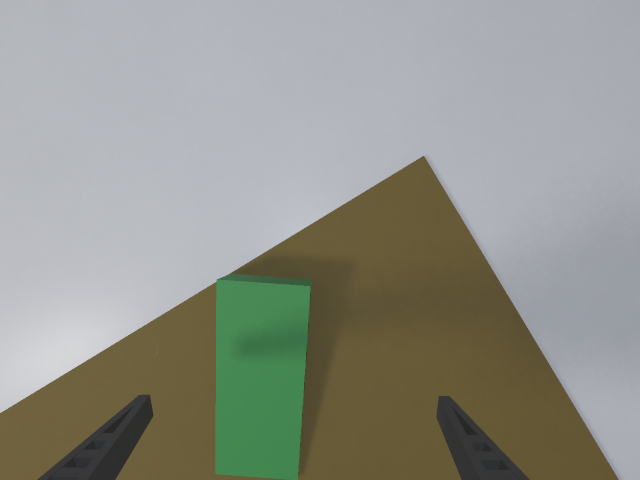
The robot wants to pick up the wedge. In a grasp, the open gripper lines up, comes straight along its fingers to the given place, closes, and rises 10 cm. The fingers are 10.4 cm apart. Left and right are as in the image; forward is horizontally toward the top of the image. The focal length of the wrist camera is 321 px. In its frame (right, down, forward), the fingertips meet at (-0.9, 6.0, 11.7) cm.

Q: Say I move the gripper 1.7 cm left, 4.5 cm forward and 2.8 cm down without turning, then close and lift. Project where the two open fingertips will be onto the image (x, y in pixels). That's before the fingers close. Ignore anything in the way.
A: (145, 273) and (376, 274)

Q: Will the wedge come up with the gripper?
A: Yes.

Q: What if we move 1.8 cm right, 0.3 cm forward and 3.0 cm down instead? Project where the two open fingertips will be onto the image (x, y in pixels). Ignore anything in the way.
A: (224, 363) and (452, 364)
